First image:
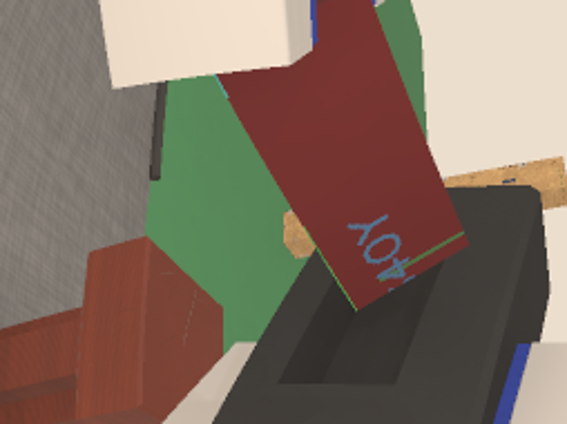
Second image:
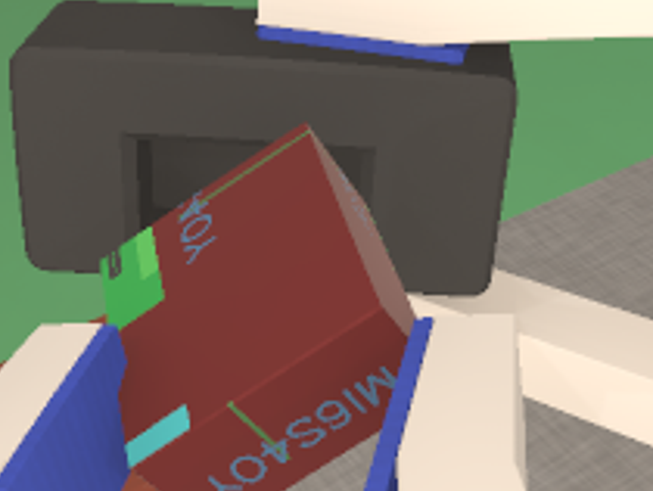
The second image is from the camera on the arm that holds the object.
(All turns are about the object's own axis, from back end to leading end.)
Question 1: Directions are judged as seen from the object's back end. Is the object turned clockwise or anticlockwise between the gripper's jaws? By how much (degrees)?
19° anticlockwise
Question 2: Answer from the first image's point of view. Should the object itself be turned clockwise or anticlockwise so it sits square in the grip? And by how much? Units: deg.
19° clockwise
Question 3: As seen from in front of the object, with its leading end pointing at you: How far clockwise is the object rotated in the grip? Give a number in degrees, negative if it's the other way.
19
